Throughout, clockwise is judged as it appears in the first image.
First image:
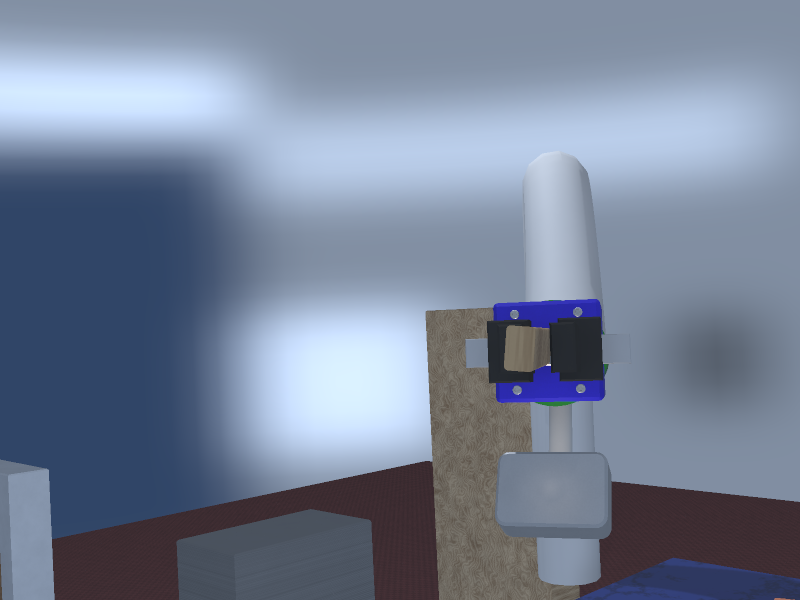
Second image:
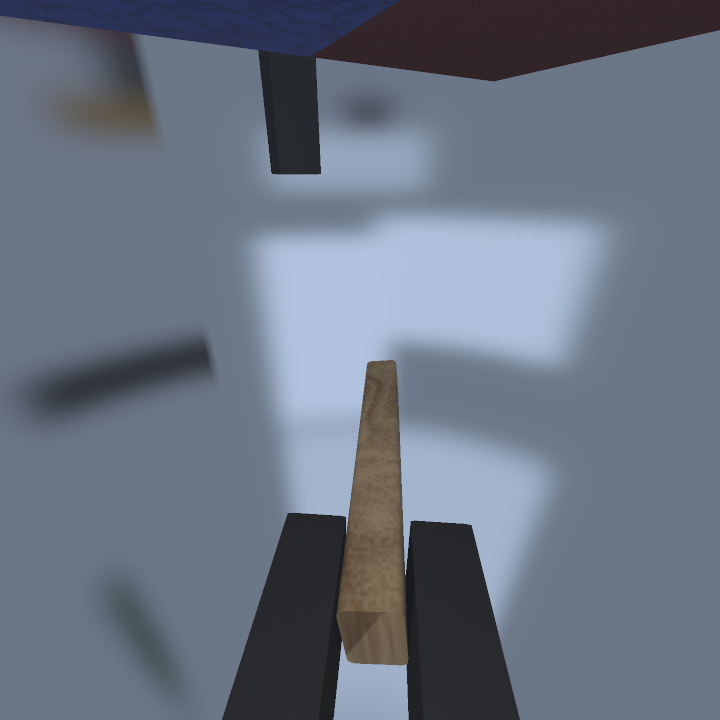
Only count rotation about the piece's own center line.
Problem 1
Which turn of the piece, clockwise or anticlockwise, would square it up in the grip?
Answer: anticlockwise

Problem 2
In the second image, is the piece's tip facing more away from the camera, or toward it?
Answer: away
